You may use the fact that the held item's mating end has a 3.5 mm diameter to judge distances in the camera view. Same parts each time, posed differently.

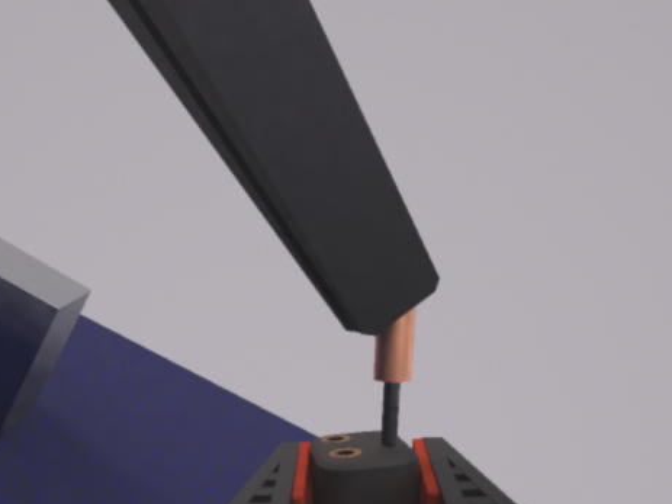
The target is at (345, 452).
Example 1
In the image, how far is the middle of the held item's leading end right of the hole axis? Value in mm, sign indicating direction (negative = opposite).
9
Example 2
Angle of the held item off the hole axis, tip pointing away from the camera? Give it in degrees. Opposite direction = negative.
-1.2
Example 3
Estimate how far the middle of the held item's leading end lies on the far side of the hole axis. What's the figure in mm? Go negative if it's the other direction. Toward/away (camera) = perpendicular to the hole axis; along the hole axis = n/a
4
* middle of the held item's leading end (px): (388, 445)
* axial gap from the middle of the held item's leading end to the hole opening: 0 mm

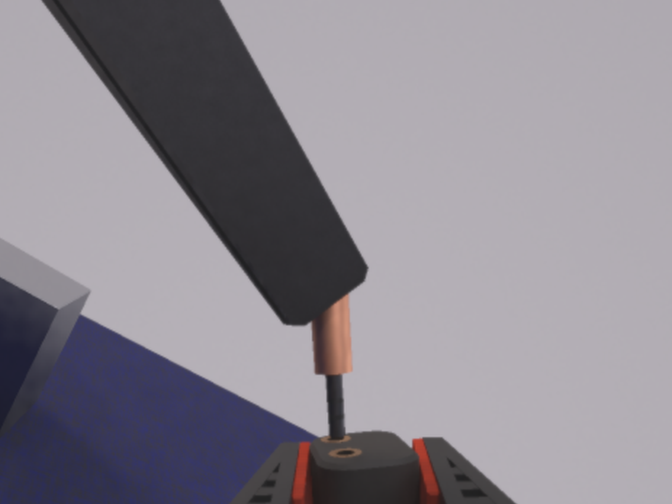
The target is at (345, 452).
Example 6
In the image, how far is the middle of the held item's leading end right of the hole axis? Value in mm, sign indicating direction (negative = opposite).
-1
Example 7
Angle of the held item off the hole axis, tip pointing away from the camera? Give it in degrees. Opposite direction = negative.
0.0
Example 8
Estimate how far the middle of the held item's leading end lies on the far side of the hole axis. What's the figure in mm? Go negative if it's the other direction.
2
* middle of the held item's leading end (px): (337, 437)
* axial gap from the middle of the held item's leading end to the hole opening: 3 mm

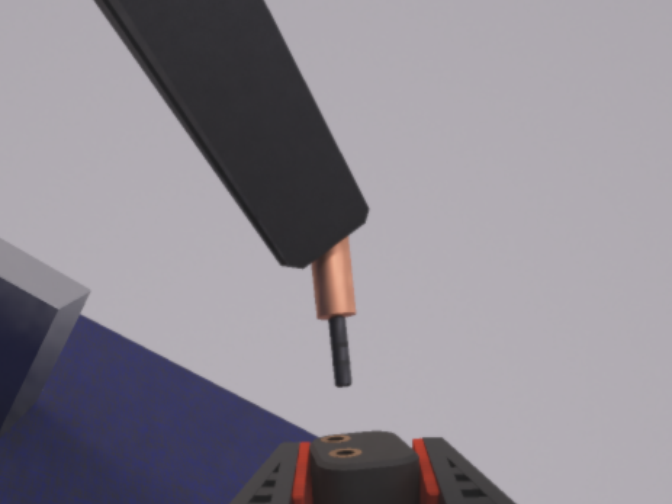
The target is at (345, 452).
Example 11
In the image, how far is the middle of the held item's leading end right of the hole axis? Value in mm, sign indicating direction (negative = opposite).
0
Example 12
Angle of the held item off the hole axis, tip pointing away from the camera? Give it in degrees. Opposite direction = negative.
-11.2
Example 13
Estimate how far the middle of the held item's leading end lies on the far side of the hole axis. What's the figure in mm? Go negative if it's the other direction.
-3
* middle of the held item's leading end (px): (343, 387)
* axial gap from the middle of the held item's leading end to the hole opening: 14 mm

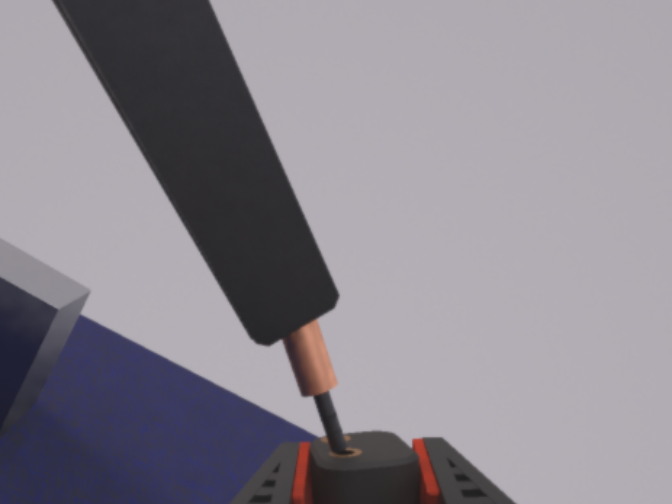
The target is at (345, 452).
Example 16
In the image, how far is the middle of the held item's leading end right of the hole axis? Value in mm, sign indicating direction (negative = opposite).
-1
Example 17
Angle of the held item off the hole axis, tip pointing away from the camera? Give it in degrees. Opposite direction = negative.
3.9
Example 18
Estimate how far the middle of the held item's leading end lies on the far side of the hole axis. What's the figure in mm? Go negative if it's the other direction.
0
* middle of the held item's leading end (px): (340, 451)
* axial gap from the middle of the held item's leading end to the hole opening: 0 mm

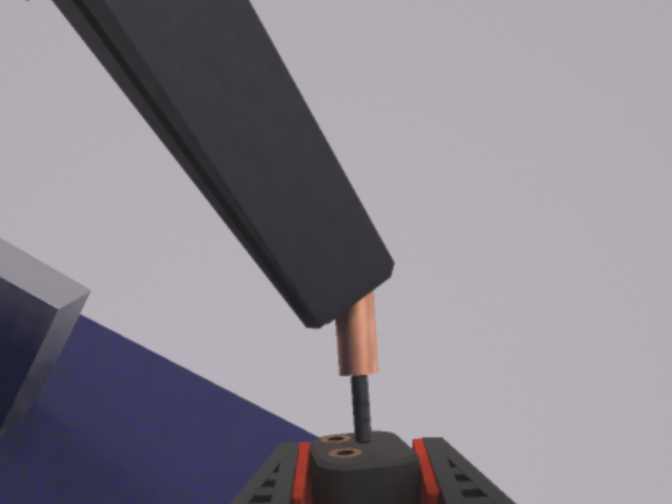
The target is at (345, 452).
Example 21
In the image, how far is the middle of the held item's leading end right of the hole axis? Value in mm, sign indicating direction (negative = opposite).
4
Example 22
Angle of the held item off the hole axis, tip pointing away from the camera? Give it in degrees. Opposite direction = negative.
-5.0
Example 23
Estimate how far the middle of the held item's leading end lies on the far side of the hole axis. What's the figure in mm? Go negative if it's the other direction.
-3
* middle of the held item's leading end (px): (363, 442)
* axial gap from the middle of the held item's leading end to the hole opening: 3 mm

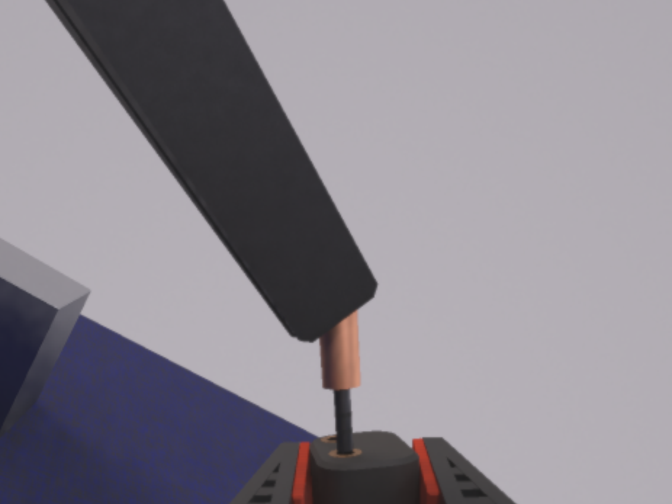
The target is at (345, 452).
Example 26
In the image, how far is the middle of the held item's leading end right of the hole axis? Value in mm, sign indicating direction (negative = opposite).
0
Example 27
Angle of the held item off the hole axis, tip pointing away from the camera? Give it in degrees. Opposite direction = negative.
0.0
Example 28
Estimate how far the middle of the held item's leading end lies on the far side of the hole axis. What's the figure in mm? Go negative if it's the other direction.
0
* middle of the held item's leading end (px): (345, 452)
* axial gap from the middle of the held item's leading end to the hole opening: 0 mm
